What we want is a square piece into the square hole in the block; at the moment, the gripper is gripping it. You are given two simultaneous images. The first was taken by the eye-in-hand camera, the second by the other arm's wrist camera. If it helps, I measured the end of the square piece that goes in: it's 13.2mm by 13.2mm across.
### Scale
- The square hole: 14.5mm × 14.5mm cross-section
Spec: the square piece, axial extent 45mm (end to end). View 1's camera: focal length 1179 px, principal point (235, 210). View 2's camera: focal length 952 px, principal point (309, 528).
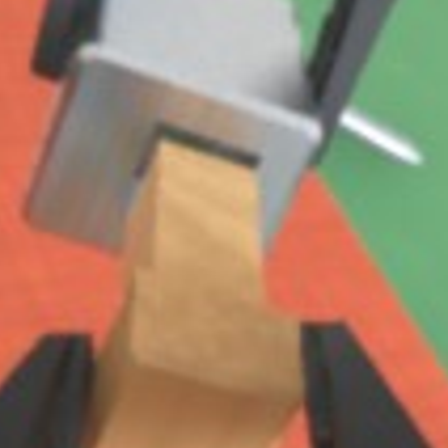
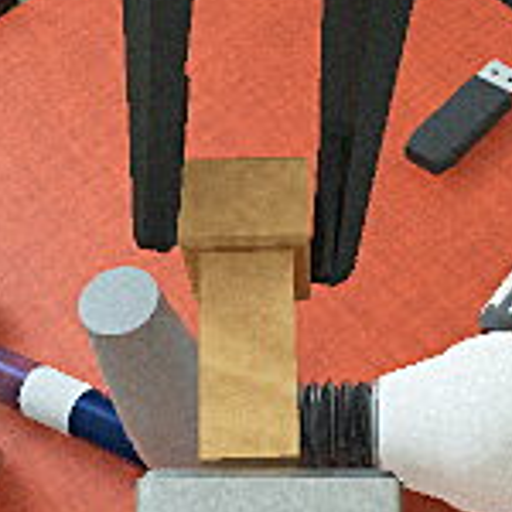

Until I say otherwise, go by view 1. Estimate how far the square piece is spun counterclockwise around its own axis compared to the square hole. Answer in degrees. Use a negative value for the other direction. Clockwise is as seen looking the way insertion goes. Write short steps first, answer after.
Across its tip, its midline runs from (143, 180) to (236, 210)
Matched to the square hole, that would run from (143, 180) to (236, 210)
So it's rolled about 0°
=> 0
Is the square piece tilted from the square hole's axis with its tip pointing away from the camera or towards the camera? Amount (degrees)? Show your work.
If it were straight, the square piece would be seen about 28° from end-on
It's seen about 34° from end-on
Its tail end leans 34 - 28 = 6° away from the camera, so its tip points towards the camera
=> towards, 6 degrees
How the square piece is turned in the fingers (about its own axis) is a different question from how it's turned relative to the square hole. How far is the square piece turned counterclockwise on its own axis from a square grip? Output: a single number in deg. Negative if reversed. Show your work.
Across its tip, its midline runs from (143, 180) to (236, 210)
Square in the fingers, that would run from (140, 197) to (240, 193)
So it's rolled about 24° clockwise
=> -24
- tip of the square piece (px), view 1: (190, 195)
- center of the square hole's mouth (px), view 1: (189, 185)
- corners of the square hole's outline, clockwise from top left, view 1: (157, 122), (260, 158), (219, 245), (120, 212)
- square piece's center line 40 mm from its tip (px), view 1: (187, 408)
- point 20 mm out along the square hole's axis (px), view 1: (188, 264)
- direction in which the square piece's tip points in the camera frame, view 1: [-0.02, -0.56, 0.83]
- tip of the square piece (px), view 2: (252, 472)
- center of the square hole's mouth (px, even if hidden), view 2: (253, 491)
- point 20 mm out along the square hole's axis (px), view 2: (254, 354)
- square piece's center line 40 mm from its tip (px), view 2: (248, 219)
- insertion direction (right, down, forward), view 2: [0.00, 0.99, -0.17]
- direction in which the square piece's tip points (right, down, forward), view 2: [0.03, 0.97, -0.25]
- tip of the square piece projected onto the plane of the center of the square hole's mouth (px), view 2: (252, 491)
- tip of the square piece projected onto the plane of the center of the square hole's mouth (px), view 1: (190, 186)
